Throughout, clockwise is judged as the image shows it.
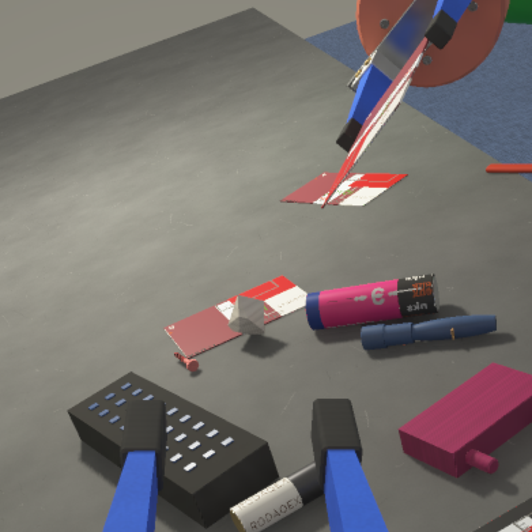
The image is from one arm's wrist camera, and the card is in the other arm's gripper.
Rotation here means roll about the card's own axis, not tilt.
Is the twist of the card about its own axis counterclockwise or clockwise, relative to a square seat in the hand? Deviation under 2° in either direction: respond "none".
counterclockwise
